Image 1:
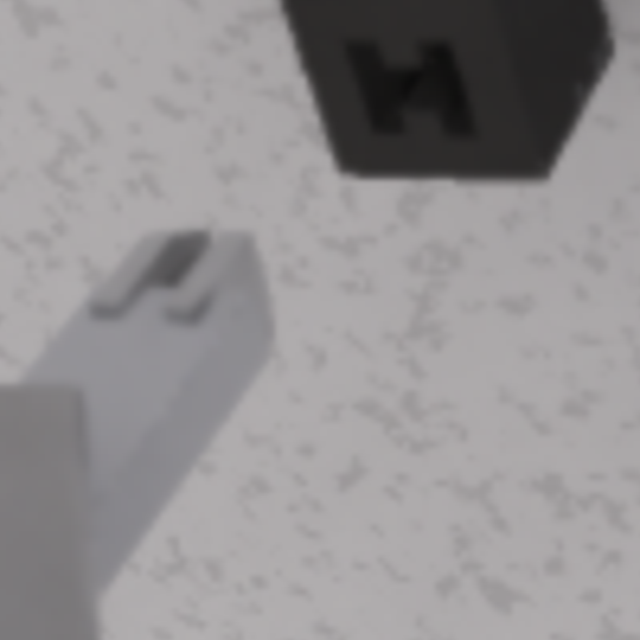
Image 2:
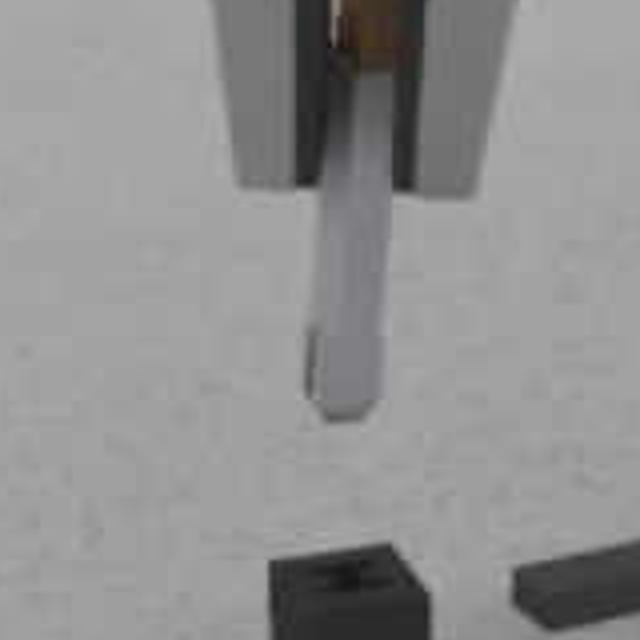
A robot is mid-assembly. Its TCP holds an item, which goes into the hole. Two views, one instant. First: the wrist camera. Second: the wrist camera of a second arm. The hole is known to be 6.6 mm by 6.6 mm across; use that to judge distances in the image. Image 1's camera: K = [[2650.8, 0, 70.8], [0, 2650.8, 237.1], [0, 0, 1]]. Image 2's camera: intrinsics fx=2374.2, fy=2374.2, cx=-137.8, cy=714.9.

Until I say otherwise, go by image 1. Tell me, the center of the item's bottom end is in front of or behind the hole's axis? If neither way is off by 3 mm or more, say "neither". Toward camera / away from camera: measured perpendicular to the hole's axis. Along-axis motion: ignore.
neither
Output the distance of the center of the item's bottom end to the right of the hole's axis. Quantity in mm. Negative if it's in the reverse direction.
-4
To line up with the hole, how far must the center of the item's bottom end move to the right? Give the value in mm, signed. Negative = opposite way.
4
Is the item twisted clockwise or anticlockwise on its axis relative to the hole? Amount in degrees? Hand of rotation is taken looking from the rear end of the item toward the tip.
0°
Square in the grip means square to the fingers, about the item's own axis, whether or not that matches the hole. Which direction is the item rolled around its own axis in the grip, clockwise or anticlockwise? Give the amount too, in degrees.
22° anticlockwise
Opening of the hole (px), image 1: [411, 89]
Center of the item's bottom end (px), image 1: [230, 257]
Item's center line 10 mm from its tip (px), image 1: [146, 368]
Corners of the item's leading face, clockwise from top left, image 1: [191, 227], [251, 229], [269, 287], [209, 284]
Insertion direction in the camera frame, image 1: [0.44, -0.64, 0.63]
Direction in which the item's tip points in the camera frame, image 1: [0.47, -0.56, 0.68]
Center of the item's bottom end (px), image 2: [337, 416]
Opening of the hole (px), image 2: [347, 577]
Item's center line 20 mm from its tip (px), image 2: [353, 219]
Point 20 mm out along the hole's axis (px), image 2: [344, 391]
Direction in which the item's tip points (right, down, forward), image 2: [0.02, 0.88, 0.47]
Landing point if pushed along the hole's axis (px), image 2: [340, 559]
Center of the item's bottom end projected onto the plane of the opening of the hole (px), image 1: [341, 82]
